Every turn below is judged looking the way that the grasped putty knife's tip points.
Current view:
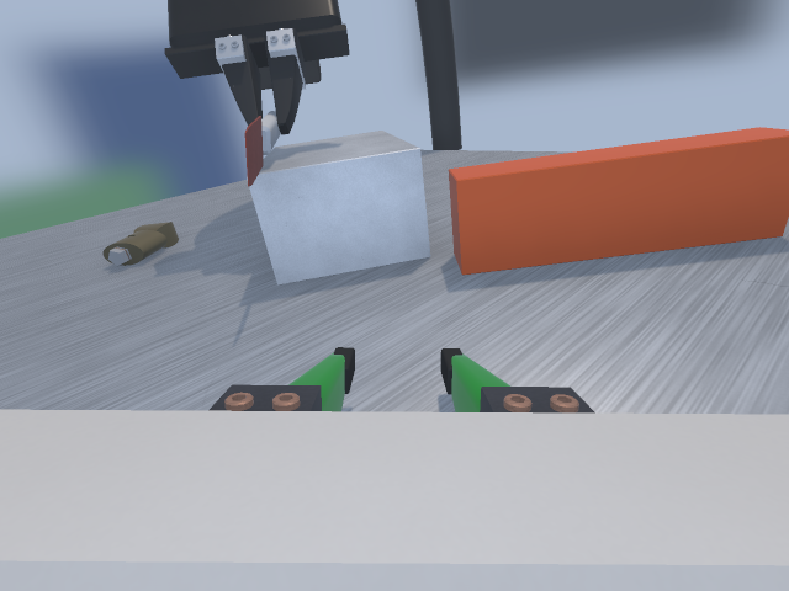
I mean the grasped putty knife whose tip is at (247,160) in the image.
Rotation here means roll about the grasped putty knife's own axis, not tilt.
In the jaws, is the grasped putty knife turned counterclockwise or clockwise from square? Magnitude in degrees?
counterclockwise, 14°
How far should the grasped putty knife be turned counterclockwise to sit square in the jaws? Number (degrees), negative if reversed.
-14
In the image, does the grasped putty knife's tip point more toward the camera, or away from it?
toward
